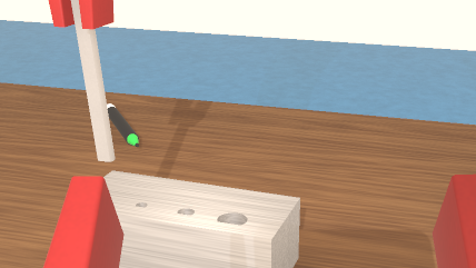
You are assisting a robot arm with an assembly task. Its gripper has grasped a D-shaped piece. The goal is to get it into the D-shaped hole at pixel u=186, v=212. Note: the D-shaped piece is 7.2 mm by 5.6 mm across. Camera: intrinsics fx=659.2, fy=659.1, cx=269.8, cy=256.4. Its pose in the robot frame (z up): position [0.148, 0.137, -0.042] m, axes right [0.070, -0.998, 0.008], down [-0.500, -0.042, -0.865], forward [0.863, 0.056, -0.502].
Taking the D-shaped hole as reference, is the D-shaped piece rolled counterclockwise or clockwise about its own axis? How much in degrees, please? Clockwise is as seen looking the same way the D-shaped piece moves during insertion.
Can't tell exactly from this view: somewhere between 8 deg clockwise and 22 deg counterclockwise. A closer look or another angle would help.
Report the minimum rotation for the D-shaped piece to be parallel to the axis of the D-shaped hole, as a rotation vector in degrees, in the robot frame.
[2, 0, 0]
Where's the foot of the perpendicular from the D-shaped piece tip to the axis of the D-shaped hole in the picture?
[183, 167]
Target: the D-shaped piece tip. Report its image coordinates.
[106, 159]
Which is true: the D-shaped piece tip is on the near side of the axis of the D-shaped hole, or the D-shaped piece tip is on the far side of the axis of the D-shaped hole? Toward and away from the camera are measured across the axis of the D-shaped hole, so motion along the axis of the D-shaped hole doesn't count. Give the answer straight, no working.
far side
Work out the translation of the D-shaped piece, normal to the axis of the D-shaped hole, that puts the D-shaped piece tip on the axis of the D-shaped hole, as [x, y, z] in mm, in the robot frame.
[-5.5, -33.9, 0.0]
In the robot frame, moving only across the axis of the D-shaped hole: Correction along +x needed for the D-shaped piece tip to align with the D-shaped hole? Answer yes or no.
no
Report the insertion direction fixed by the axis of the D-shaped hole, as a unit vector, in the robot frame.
[0.00, 0.00, -1.00]
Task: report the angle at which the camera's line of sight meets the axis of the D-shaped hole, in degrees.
64
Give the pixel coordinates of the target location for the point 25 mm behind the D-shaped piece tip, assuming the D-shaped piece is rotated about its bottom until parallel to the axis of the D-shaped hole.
[99, 101]
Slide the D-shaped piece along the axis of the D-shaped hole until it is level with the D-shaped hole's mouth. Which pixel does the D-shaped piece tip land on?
[112, 203]
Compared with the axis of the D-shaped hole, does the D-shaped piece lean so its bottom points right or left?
right
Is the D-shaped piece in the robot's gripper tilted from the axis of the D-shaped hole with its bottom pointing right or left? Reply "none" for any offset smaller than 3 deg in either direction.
none
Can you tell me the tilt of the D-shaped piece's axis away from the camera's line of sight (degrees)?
69
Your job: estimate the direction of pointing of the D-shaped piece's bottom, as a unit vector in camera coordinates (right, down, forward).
[0.03, 0.87, 0.50]
